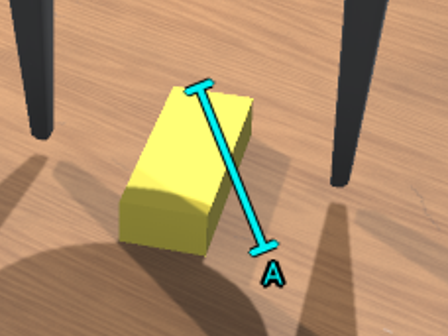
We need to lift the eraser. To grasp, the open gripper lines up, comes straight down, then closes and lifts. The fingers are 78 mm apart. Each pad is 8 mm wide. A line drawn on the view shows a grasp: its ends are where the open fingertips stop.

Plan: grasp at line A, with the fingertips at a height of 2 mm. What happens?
It slips out as the fingers close.
